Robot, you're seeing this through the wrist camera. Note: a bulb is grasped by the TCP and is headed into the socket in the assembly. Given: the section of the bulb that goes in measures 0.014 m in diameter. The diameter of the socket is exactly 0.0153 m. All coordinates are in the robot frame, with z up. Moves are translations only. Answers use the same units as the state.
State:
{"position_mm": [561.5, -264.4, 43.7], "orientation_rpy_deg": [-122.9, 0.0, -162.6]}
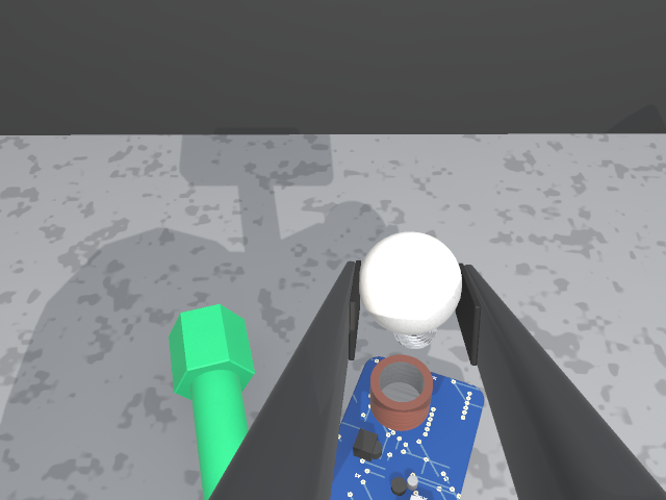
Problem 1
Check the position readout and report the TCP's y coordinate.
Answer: -264.4
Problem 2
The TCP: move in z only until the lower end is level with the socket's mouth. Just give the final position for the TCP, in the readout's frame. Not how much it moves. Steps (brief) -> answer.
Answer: Now at [561.5, -264.4, 43.7]
Move by [0.0, 0.0, -18.3]
x: 561.5 + 0.0 = 561.5
y: -264.4 + 0.0 = -264.4
z: 43.7 - 18.3 = 25.4
So: [561.5, -264.4, 25.4]
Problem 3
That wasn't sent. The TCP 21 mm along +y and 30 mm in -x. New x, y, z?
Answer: [531.5, -243.4, 43.7]
